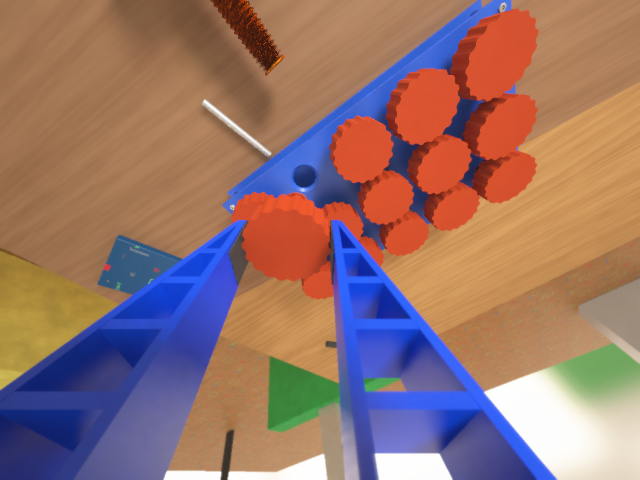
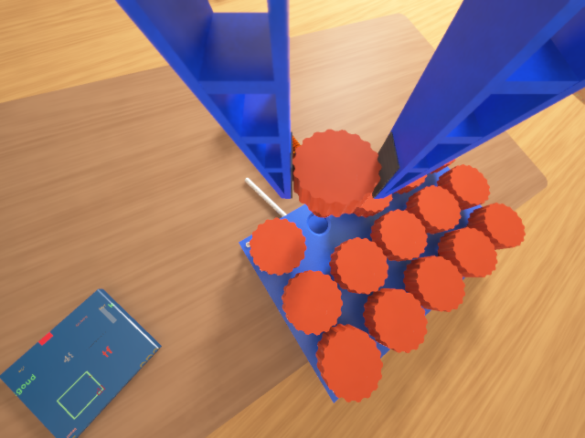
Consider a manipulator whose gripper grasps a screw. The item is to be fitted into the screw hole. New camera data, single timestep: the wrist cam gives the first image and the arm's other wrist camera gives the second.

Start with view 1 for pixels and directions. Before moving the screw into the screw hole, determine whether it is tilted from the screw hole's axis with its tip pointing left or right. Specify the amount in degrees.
right, 8°
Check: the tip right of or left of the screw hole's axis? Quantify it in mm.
left, 8.9 mm
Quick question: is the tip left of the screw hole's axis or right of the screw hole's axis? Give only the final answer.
left
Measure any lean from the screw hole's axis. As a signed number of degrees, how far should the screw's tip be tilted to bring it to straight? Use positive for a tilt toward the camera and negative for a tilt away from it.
+5°
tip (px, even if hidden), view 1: x=296, y=204
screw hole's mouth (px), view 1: x=304, y=178
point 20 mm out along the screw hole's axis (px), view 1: x=307, y=189
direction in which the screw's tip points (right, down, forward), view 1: [0.00, -0.55, 0.84]
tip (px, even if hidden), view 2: x=322, y=206
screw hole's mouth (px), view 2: x=318, y=223
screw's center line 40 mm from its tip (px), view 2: x=333, y=172
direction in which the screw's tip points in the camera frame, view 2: [0.00, 0.34, 0.94]
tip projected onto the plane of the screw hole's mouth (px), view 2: x=308, y=223
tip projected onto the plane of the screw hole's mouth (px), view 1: x=292, y=179
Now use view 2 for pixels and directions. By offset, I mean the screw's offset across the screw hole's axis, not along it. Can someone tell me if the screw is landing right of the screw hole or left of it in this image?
It's landing left of it.
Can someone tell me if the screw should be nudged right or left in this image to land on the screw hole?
It should be nudged right.
